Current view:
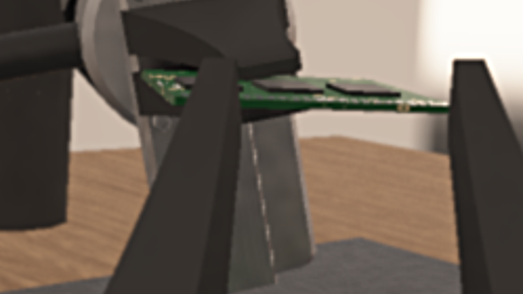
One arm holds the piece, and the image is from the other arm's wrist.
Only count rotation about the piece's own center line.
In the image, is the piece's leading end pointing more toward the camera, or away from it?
toward
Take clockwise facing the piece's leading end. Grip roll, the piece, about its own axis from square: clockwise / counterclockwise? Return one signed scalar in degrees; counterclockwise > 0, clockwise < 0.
-13
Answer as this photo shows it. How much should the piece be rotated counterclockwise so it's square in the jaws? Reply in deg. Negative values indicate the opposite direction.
13
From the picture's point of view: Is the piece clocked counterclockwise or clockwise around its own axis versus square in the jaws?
clockwise
